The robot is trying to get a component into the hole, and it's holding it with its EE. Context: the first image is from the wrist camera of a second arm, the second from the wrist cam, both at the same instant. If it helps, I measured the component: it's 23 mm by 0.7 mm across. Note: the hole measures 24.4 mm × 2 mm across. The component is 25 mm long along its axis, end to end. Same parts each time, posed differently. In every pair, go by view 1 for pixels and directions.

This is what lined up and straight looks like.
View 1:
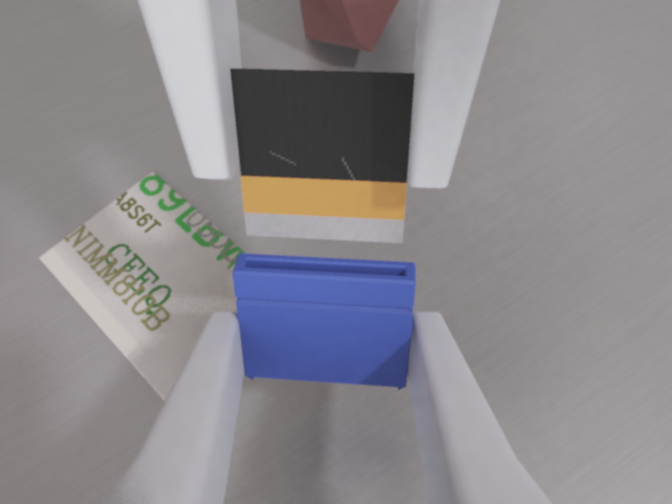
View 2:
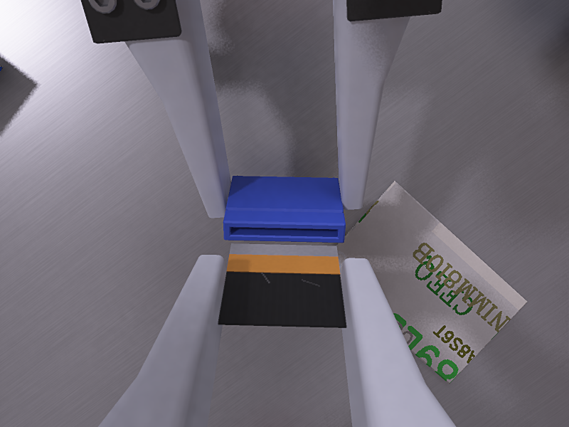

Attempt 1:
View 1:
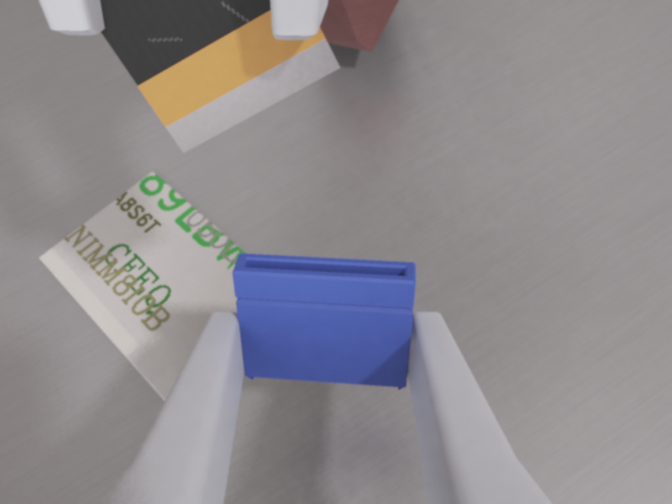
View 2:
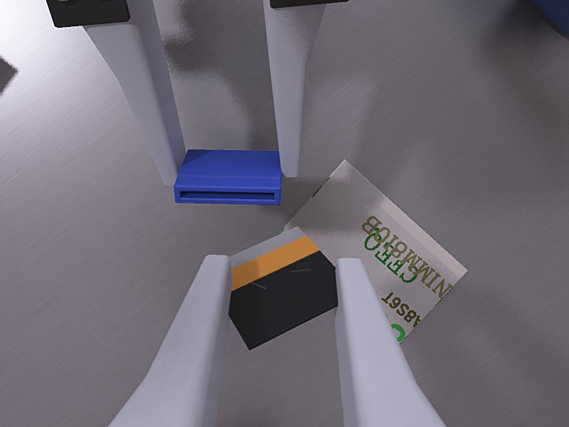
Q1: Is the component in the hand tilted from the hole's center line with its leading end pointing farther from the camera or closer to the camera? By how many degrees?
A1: closer, 5°

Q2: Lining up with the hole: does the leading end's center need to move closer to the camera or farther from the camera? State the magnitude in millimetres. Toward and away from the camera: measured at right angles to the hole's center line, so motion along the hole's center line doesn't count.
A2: farther, 0.2 mm

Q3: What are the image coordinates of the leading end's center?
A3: [260, 110]

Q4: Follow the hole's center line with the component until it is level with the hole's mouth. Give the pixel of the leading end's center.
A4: [272, 269]
